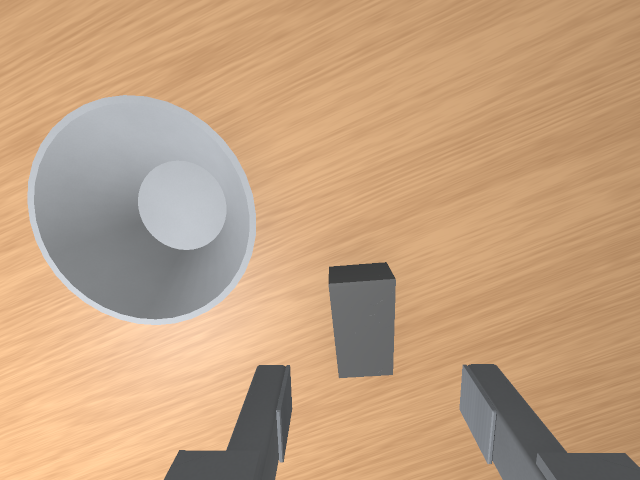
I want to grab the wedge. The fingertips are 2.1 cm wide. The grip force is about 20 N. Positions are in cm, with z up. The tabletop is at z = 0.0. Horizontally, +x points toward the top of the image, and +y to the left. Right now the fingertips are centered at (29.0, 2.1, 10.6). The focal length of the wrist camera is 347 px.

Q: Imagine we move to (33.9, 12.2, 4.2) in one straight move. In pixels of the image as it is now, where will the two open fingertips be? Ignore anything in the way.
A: (125, 235) and (244, 233)

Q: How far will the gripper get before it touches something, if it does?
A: About 11.7 cm

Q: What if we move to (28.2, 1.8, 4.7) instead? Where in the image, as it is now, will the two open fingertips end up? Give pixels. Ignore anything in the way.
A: (309, 334) and (428, 333)

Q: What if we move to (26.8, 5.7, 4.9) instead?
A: (243, 356) and (359, 355)

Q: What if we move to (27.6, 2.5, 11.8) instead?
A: (279, 437) and (458, 438)

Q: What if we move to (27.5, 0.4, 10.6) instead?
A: (332, 419) and (499, 419)

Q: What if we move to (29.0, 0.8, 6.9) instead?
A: (325, 341) and (460, 340)

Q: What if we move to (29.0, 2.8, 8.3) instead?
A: (282, 356) and (428, 355)

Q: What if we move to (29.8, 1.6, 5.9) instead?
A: (311, 317) and (440, 316)

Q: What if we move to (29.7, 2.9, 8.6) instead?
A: (280, 345) and (429, 344)
